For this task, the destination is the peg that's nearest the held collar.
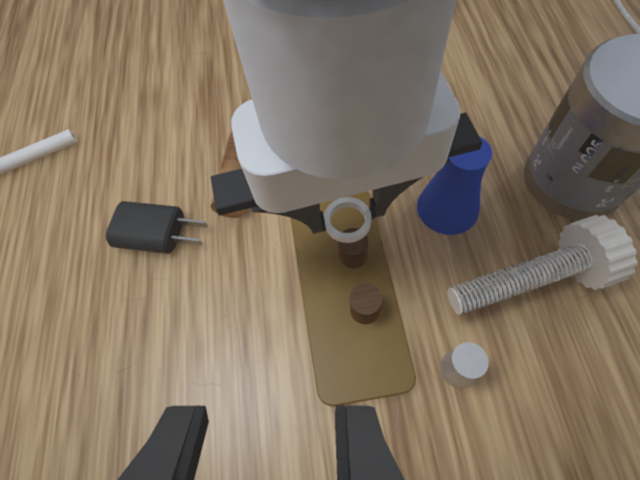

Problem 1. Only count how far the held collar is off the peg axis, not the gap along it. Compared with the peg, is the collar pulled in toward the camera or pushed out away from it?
Pushed out
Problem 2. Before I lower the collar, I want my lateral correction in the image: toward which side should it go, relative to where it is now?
The right.
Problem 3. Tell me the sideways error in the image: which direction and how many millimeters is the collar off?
Left, 2.9 mm
